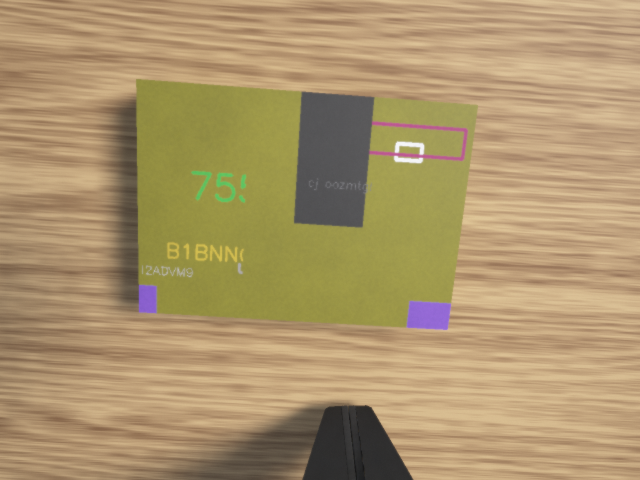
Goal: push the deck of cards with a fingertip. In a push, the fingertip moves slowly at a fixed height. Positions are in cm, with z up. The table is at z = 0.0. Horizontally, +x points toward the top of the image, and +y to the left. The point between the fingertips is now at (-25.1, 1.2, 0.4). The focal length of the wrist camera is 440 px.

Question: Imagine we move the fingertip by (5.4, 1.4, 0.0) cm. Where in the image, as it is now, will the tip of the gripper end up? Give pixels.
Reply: (302, 239)

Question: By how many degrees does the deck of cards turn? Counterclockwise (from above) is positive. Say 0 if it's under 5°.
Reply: 0

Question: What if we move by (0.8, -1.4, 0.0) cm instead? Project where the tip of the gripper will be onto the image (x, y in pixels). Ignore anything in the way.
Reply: (393, 388)
